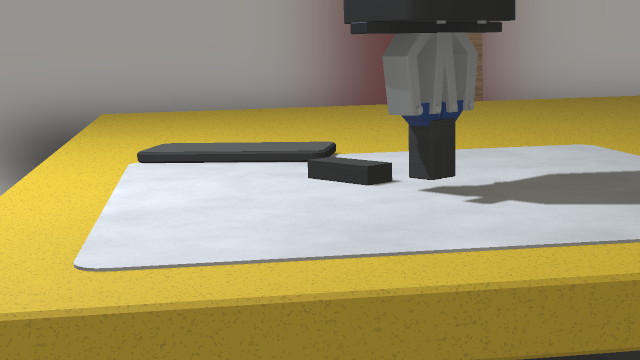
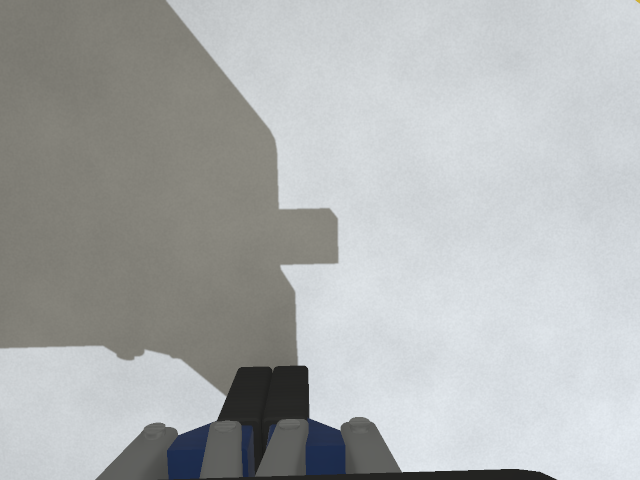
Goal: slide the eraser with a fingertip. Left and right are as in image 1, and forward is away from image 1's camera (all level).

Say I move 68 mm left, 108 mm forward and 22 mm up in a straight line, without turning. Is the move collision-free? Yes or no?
Yes
